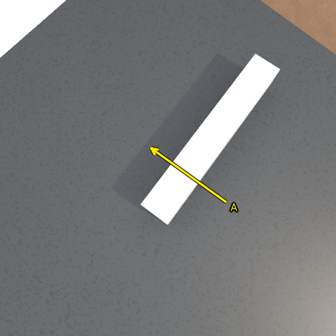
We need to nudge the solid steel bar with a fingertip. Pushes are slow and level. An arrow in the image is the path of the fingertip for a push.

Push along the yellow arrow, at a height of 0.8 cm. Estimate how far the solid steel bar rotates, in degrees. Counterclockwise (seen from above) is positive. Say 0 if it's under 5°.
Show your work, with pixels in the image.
The push goes from (225, 201) to (151, 148).
In the image, it goes mostly left.
The center of mass is at (212, 138).
The push's line passes below the center of mass.
Pushing left, below the center of mass, turns it clockwise.
Answer: -41
